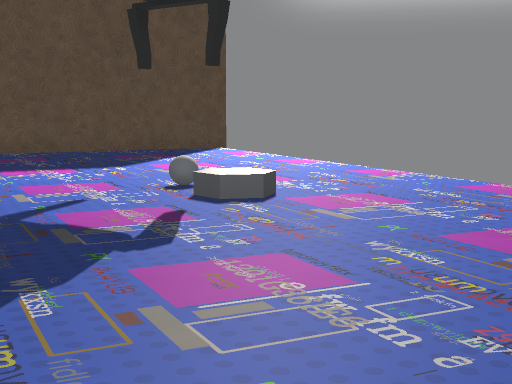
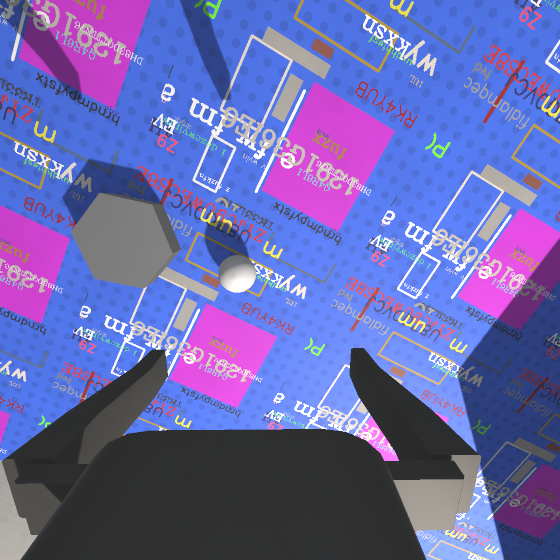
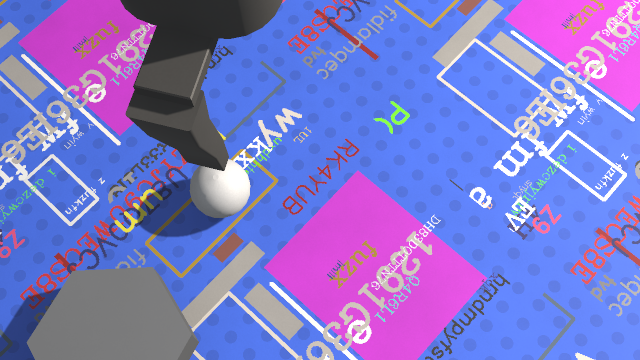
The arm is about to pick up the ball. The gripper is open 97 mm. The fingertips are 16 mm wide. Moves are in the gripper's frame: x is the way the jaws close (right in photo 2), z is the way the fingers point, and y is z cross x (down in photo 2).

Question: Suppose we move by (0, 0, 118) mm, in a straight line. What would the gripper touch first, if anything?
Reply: Nothing

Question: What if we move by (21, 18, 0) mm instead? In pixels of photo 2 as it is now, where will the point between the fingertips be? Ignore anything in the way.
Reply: (298, 391)

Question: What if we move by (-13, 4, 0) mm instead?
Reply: (233, 369)

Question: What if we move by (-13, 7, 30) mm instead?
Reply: (241, 347)

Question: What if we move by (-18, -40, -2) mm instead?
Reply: (219, 291)
